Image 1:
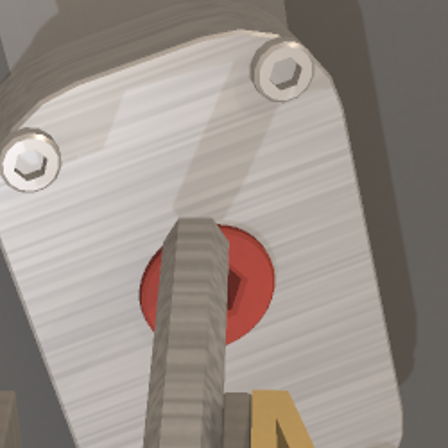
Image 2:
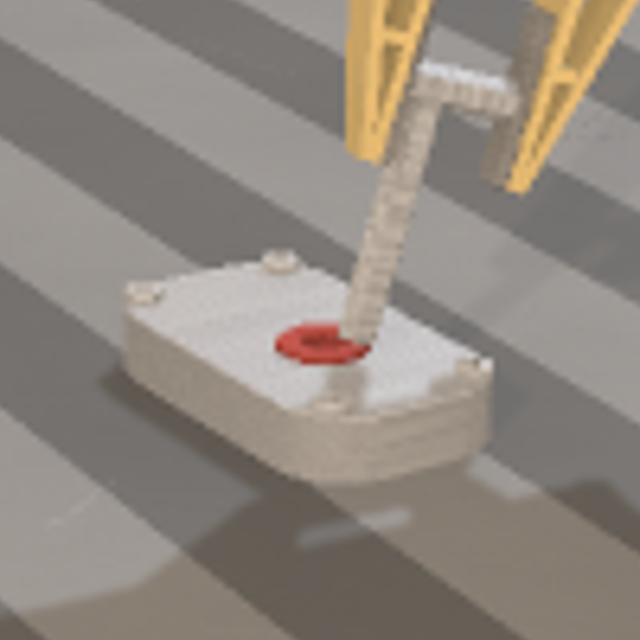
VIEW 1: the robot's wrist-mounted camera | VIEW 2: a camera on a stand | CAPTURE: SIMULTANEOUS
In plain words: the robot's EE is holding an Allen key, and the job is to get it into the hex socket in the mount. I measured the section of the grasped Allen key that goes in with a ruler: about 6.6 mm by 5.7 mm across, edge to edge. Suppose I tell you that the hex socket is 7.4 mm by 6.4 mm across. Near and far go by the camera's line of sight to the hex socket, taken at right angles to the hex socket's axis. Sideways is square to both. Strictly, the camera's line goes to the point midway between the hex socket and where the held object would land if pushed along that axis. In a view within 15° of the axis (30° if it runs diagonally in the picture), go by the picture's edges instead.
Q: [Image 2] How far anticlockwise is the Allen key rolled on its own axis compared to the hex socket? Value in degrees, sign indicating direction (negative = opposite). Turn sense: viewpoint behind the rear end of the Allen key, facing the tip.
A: -13
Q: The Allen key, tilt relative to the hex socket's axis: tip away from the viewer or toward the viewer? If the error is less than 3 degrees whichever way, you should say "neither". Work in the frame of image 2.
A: Toward
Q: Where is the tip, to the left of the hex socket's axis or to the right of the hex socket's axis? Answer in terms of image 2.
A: Right
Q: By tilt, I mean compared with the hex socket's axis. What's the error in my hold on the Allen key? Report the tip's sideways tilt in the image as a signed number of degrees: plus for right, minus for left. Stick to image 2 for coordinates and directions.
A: -14°
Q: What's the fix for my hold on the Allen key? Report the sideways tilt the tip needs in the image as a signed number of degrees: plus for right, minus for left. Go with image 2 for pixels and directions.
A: 14°
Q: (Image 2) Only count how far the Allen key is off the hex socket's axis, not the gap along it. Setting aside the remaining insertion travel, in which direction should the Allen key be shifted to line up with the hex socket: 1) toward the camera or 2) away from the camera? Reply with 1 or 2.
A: 2
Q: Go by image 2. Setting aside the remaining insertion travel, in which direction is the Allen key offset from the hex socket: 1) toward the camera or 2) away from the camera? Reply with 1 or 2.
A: 1
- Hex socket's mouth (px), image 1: (209,293)
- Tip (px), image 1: (196,239)
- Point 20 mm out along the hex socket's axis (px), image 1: (268,395)
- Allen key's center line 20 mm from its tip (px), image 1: (188,361)
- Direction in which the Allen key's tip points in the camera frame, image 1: [0.06, -0.63, 0.78]
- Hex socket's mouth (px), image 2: (323,339)
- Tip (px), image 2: (355,340)
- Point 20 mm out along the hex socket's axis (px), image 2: (325,216)
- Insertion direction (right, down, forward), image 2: [-0.03, 0.92, 0.39]
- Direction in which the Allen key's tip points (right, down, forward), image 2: [-0.27, 0.94, 0.19]
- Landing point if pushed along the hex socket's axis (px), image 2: (355,356)
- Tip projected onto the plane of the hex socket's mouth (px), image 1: (189,228)
